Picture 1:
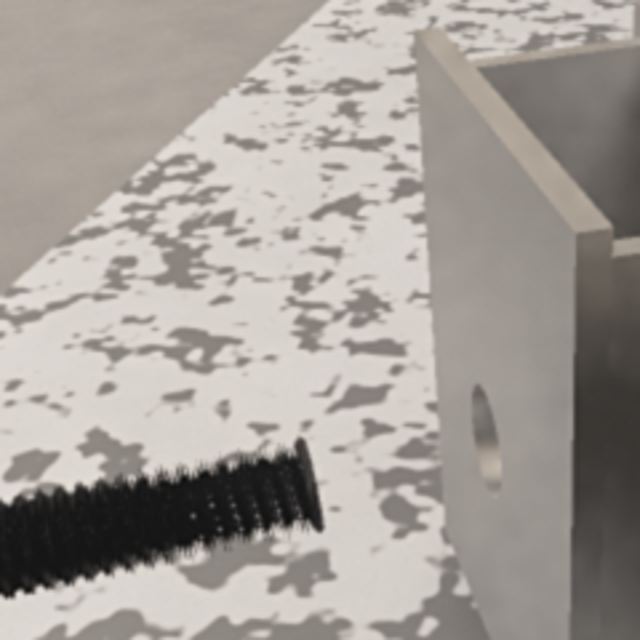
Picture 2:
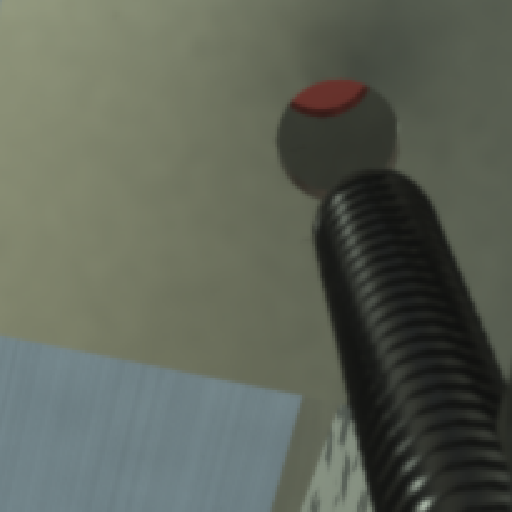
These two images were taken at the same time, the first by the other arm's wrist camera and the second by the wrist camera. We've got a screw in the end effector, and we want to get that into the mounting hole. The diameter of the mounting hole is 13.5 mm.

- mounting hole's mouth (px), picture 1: (486, 441)
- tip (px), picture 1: (314, 484)
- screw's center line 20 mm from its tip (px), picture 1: (145, 519)
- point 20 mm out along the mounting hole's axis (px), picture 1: (319, 470)
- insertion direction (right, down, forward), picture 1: [0.97, -0.19, 0.13]
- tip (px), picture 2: (373, 225)
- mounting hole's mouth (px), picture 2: (338, 140)
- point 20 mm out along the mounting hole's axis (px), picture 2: (354, 216)
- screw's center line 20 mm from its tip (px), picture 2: (406, 329)
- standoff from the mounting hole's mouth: 20.8 mm
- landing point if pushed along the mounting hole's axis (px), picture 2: (355, 146)
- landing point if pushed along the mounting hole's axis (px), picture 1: (486, 453)
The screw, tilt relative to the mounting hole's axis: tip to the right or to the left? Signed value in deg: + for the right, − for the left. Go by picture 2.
-2
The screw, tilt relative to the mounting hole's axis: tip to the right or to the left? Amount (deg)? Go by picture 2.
2° left
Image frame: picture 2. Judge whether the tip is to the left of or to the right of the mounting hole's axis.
right
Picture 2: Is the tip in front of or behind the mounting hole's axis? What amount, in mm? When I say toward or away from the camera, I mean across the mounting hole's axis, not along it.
1.0 mm behind
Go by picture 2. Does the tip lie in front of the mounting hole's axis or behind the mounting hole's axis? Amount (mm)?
1.0 mm behind
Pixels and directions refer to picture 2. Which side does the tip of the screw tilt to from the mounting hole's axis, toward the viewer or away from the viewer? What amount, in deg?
1° toward
